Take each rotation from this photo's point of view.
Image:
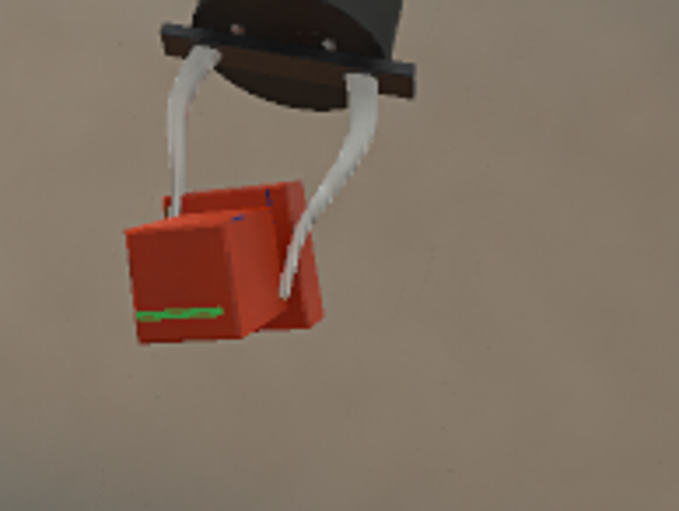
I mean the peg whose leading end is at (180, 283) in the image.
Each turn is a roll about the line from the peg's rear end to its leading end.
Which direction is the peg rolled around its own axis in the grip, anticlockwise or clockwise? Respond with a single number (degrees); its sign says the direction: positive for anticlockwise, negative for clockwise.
+17.6

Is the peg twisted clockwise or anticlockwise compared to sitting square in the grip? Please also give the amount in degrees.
anticlockwise, 17.6 deg
